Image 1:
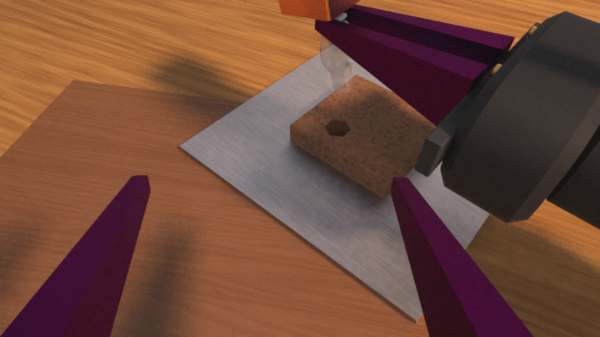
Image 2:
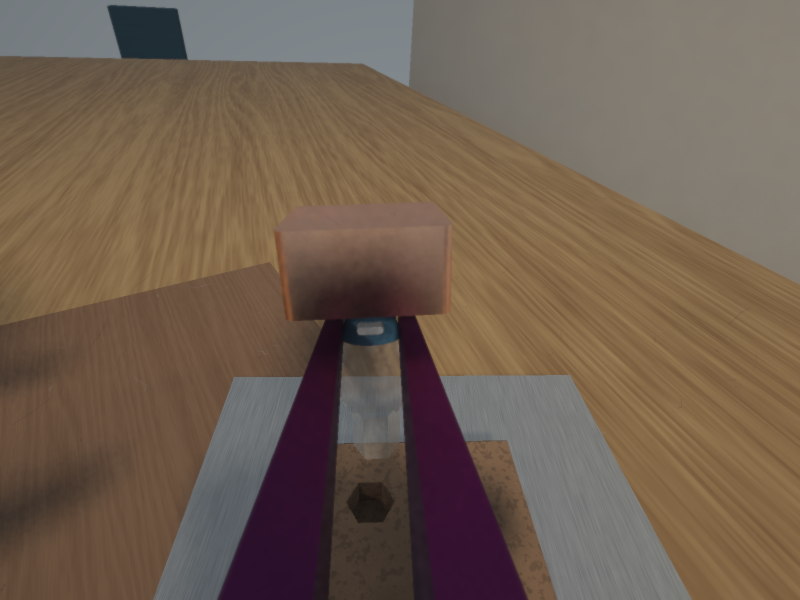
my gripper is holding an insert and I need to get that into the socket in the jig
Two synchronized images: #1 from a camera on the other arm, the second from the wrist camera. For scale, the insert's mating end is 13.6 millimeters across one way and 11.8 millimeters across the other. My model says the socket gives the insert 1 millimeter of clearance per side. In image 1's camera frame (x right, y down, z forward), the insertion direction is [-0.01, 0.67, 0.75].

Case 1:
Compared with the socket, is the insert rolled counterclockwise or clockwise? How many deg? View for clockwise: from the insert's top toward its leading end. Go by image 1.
0°
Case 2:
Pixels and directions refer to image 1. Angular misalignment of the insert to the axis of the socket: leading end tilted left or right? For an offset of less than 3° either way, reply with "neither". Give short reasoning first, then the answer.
Leading end at (341, 87)
30 mm back along its center line: (334, 36)
If it were straight, that would be at (347, 38)
The difference has a component of 13.2 px left
At about 2.02 px/mm, that's 13.2 / 2.02 = 6.5 mm
Its top leans asin(6.5 / 30) = 13° that way, so its leading end points right
Answer: Right
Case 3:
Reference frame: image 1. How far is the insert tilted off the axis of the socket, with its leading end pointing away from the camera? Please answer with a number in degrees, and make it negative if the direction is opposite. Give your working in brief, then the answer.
If it were straight, the insert would be seen about 53° from end-on
It's seen about 58° from end-on
Its top leans 58 - 53 = 5° away from the camera, so its leading end points toward the camera
Answer: -5
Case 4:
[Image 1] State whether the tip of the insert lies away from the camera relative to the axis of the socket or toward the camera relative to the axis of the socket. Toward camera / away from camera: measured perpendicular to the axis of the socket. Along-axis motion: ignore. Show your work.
Image 1: leading end at (341, 87), socket at (337, 127)
Image 2: leading end at (377, 445), socket at (370, 501)
Let g be the gap along the axis, d the offset away from image 1's camera, and s the offset to the right in image 1
s ≈ 0.1 mm
In image 1 it looks 21.8 mm out along the axis: 0.74 g + 0.67 d = 21.8
In image 2 it looks 1.6 mm across the axis (right is positive): 0.82 d + 0.57 s = 1.6
Solving: g = 27.8 mm, d = 1.9 mm
Answer: Away
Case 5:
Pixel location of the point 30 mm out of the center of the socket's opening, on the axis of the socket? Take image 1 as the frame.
(341, 86)
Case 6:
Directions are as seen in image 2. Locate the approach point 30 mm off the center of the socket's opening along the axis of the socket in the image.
(371, 443)
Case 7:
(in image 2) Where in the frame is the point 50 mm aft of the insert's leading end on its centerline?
(368, 284)
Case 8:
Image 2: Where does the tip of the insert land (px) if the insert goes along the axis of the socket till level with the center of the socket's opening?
(375, 498)
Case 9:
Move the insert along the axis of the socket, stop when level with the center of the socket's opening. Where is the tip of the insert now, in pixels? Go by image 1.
(337, 125)
